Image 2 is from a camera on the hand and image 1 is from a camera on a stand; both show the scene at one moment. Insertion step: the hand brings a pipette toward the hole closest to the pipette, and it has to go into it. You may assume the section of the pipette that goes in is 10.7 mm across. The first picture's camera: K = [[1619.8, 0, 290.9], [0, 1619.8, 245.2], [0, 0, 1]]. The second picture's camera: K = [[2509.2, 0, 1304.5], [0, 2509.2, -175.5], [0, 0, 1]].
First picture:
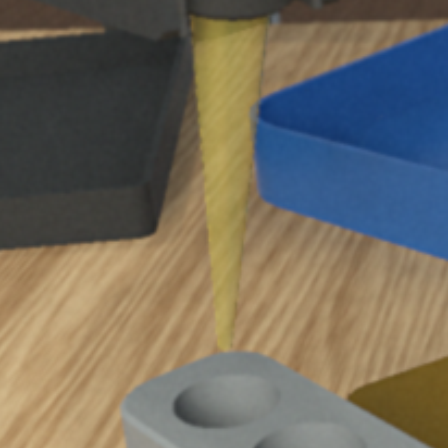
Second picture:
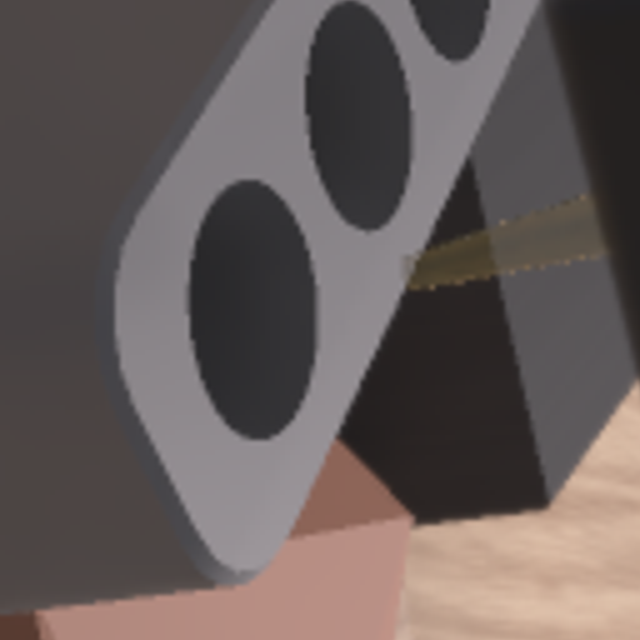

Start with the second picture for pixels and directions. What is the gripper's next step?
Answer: Tilt the pipette's back end 7.4° down in the image and 6.7° towards the camera, pivoting on its leading end. Then push it straight in.
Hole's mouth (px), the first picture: (226, 400)
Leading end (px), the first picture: (225, 345)
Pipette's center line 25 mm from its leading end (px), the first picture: (227, 196)
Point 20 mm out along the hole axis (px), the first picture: (210, 280)
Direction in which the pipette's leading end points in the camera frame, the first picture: [-0.03, 0.86, 0.51]
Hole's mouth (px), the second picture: (256, 308)
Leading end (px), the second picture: (408, 273)
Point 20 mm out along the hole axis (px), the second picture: (564, 268)
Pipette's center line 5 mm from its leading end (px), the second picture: (486, 253)
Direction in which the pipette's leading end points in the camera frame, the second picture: [-0.97, 0.25, -0.07]
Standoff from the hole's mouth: 9.6 mm
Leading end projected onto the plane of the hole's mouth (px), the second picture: (261, 293)
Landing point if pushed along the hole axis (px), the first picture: (232, 402)
